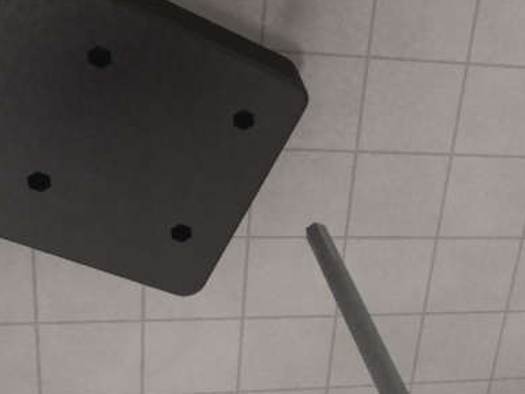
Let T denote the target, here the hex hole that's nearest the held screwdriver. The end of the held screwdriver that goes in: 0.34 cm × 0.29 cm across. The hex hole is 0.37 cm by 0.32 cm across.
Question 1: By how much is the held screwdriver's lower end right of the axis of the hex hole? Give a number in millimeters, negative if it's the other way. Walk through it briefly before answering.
Tip at (315, 231), hex hole at (243, 120)
Gap along the axis ≈ 33.4 mm
Pushed straight in, it lands at (271, 124)
Its miss has a component of 24.4 px right
Scale that way ≈ 6.11 px/mm
Offset = 24.4 / 6.11 = 4.0 mm
Answer: 4.0

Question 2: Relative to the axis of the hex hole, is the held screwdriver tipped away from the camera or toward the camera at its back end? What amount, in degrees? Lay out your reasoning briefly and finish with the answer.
If it were straight, the held screwdriver would be seen about 34° from end-on
It's seen about 32° from end-on
Its back end leans 34 - 32 = 2° toward the camera, so its tip points away from the camera
Answer: toward, 2 degrees

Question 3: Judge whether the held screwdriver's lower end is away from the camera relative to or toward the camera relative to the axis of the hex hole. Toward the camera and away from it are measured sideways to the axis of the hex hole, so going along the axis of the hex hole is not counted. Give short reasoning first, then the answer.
Tip at (315, 231), hex hole at (243, 120)
Gap along the axis ≈ 33.4 mm
Pushed straight in, it lands at (271, 124)
Its miss has a component of 13.4 px away from the camera
Scale that way ≈ 5.56 px/mm
Offset = 13.4 / 5.56 = 2.4 mm
Answer: away

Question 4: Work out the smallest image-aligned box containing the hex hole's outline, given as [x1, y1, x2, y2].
[233, 110, 253, 129]

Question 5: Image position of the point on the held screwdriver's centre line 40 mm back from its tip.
(389, 385)

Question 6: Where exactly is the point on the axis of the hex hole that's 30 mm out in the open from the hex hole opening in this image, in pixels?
(280, 215)
